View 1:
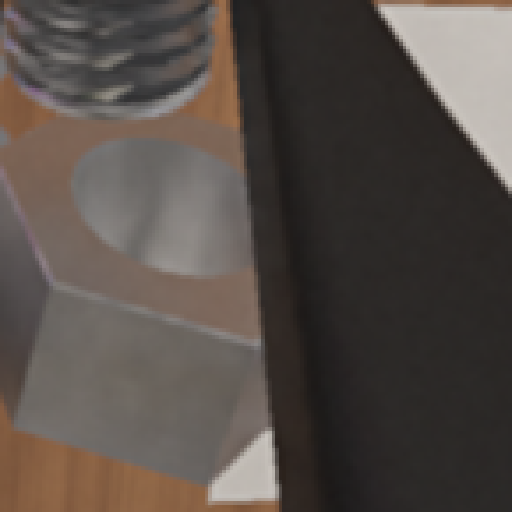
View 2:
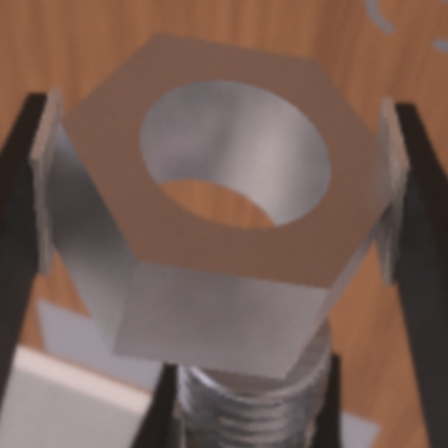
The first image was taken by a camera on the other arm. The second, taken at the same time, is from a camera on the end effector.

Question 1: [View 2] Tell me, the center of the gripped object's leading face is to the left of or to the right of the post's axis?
Left
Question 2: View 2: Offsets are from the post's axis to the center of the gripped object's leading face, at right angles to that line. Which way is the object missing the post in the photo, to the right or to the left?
It's missing it to the left.
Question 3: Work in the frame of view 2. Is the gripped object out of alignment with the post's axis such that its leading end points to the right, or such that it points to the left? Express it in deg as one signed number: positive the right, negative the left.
-11.5
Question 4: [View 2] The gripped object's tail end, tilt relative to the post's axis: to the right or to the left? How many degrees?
11.5 degrees right
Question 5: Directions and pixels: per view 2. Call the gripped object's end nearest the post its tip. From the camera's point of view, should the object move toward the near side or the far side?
Toward the near side.
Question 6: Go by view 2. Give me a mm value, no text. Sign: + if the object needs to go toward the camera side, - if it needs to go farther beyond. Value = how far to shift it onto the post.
1
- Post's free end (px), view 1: (108,66)
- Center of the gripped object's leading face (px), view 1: (172,202)
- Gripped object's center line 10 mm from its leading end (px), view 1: (148,282)
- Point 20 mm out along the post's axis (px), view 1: (103,243)
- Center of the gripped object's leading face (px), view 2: (202,247)
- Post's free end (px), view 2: (254,328)
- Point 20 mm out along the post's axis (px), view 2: (262,227)
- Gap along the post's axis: 15 mm
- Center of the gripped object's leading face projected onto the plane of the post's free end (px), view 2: (201,321)
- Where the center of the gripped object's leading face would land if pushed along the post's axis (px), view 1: (179,69)
